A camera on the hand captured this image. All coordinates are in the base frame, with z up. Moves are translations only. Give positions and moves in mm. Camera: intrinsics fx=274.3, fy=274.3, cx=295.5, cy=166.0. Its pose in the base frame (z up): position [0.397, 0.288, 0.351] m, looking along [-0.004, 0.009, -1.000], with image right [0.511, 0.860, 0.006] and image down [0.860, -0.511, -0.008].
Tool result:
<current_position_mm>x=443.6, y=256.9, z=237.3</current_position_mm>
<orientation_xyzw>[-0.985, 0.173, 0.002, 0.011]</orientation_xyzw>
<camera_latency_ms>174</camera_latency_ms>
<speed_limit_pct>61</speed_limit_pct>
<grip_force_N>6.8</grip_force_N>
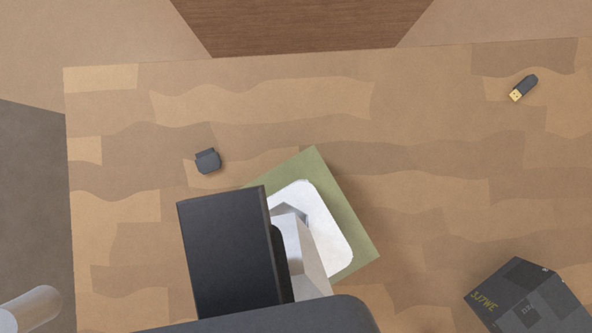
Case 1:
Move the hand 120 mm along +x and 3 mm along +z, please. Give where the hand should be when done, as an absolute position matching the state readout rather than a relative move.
x=563.6, y=256.9, z=240.3
